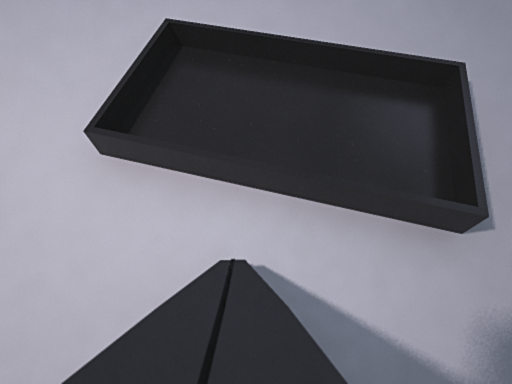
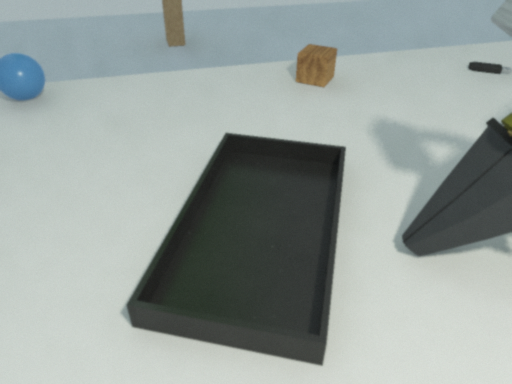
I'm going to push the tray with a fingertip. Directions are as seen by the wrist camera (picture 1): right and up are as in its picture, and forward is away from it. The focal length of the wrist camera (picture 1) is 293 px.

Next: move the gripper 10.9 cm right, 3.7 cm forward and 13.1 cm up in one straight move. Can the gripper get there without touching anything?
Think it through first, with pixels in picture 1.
Path of the gripper's tip: [233, 273] to [429, 25]
Height above the table: 0.7 cm to 4.0 cm
After 5.1 cm, a finger hits the tray at [309, 178].
Answer: No.

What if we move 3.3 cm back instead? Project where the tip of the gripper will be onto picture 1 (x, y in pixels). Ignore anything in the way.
[226, 301]

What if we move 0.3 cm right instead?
[239, 273]

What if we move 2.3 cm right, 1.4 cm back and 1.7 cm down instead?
[288, 327]
